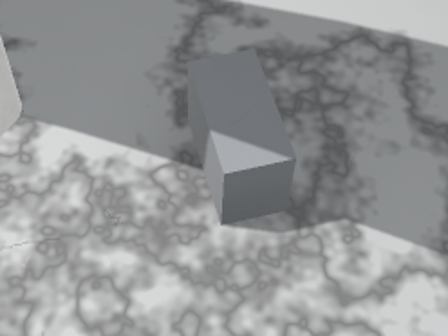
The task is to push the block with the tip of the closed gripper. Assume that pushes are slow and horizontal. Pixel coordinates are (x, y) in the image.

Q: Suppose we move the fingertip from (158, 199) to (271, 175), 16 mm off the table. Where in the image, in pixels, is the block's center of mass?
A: (237, 137)

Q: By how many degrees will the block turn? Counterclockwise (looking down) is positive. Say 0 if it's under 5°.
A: 51
